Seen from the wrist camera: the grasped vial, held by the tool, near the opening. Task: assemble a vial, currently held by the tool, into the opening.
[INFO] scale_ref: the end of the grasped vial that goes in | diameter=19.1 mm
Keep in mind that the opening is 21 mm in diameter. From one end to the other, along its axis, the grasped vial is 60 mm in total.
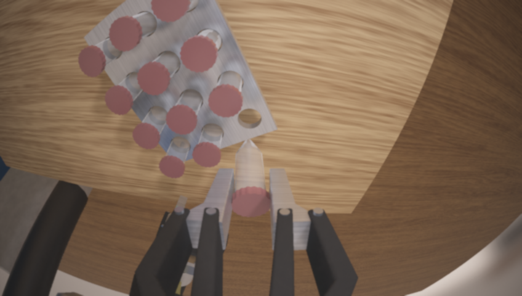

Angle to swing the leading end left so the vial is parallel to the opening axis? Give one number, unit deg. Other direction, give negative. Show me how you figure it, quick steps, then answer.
Leading end at (248, 141)
50 mm back along its center line: (250, 192)
If it were straight, that would be at (245, 192)
The difference has a component of 5.1 px right
At about 1.64 px/mm, that's 5.1 / 1.64 = 3.1 mm
Its back end leans asin(3.1 / 50) = 4° that way, so its leading end points left
Answer: -4
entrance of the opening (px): (249, 118)
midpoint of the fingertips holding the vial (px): (251, 181)
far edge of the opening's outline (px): (249, 128)
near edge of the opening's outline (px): (250, 108)
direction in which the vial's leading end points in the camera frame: [-0.07, -0.64, 0.76]
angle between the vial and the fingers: 18°
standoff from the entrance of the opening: 31.9 mm
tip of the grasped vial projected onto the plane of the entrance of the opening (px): (249, 118)
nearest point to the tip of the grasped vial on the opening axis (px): (248, 141)
